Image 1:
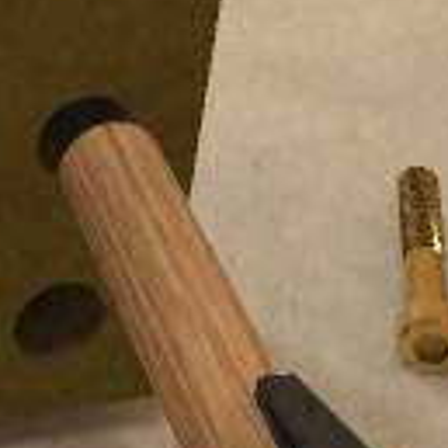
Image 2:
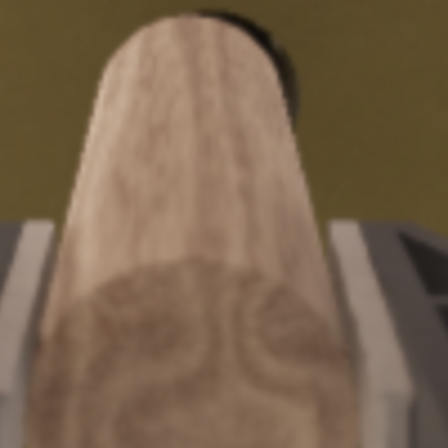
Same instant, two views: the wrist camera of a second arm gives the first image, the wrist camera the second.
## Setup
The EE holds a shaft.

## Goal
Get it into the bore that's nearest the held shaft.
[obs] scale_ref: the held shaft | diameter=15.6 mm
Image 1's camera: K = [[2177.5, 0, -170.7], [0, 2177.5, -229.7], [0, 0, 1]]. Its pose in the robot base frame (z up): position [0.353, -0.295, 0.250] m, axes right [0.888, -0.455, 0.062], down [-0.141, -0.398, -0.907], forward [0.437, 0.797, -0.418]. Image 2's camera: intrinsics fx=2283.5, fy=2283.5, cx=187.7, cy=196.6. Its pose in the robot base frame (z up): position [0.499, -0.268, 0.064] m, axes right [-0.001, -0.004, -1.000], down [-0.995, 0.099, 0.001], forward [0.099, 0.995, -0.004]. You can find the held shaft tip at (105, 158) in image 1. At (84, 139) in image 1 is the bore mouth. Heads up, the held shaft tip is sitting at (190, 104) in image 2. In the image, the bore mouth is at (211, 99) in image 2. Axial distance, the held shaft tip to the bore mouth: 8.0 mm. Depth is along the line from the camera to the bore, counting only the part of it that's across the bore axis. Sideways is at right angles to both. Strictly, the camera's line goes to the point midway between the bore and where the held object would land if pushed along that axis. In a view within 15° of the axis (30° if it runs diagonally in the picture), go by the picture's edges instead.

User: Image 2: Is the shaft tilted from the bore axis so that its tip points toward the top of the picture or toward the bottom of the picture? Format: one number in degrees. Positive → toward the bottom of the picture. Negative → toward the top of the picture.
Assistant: -6
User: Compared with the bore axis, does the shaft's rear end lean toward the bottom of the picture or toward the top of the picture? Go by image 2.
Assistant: Down
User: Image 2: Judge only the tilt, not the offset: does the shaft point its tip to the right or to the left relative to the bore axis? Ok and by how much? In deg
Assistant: 0°
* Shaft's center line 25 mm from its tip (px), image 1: (156, 260)
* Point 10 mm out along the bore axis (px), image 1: (109, 176)
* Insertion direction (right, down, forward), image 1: [-0.27, -0.42, 0.87]
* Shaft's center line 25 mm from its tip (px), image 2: (190, 158)
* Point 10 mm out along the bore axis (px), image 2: (213, 106)
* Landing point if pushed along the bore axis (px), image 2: (189, 99)
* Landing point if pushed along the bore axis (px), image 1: (86, 128)
